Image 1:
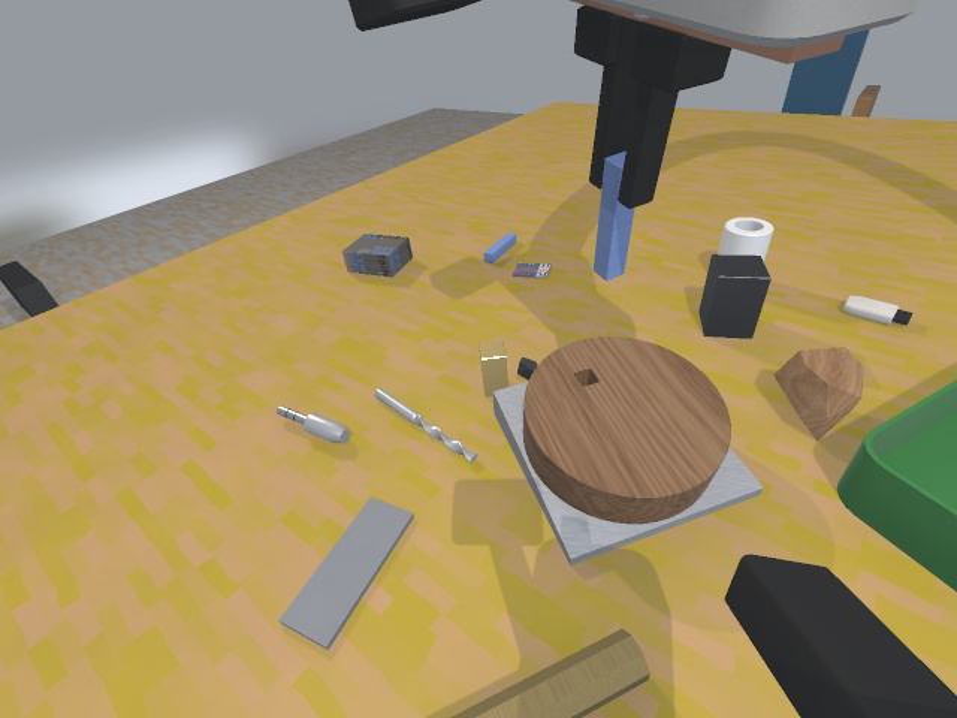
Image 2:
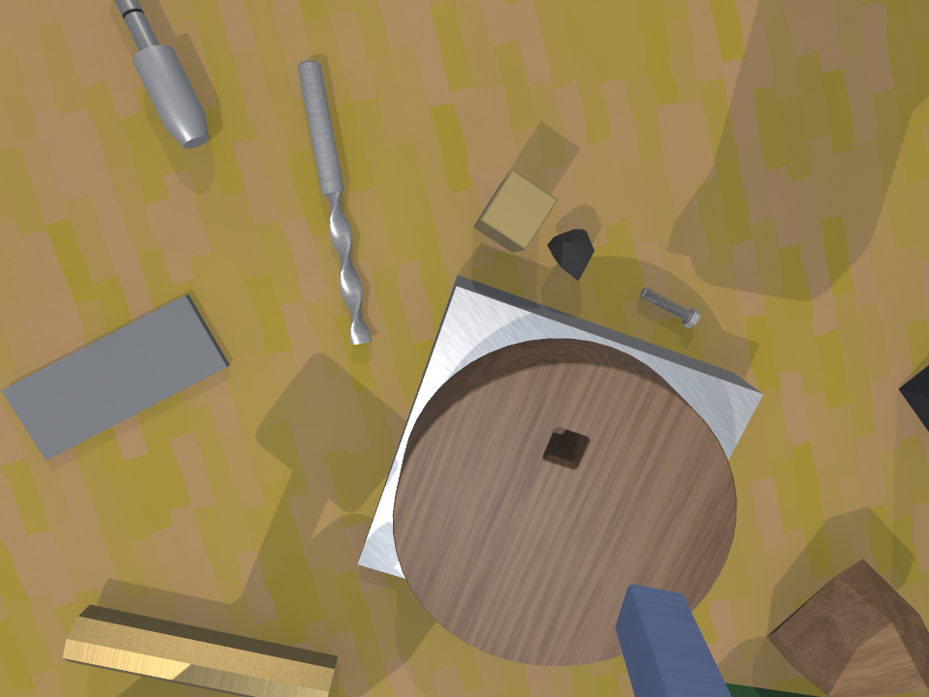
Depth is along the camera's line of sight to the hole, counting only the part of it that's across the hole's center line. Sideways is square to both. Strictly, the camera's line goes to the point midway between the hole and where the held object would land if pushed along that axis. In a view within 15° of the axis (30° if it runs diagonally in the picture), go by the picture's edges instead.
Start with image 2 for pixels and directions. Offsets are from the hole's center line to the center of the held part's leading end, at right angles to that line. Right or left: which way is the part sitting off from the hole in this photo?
right
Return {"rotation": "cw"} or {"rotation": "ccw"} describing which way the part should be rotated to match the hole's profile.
{"rotation": "cw"}
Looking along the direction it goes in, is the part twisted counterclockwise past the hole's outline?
Yes.
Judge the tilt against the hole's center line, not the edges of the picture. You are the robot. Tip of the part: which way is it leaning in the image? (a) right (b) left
a
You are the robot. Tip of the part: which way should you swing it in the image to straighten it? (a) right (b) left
b
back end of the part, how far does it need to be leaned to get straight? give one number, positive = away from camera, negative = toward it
+2°
